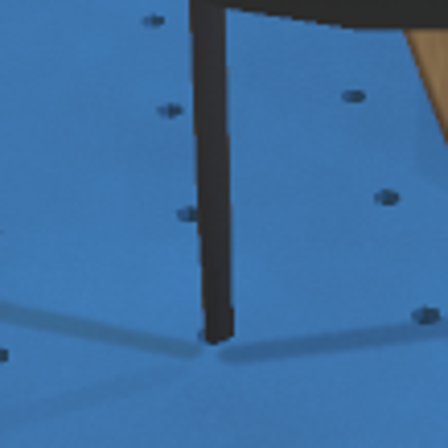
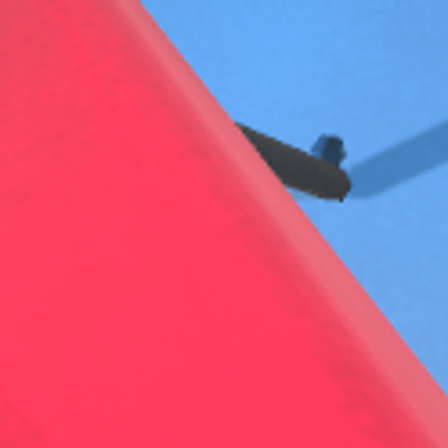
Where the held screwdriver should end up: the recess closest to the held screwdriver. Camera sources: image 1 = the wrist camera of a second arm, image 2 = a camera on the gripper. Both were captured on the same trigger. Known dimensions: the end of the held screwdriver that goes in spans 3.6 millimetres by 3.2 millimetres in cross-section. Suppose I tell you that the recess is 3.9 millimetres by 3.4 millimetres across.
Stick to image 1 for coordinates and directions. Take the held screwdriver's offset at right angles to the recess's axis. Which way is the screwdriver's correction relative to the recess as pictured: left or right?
Left

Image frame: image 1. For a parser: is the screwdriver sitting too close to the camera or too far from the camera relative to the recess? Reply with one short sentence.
It is too close to the camera.

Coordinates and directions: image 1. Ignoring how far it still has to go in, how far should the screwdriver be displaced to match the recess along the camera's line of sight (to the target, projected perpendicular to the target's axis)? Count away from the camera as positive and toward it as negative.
+4.0 mm

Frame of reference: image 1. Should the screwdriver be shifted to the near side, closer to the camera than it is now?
No
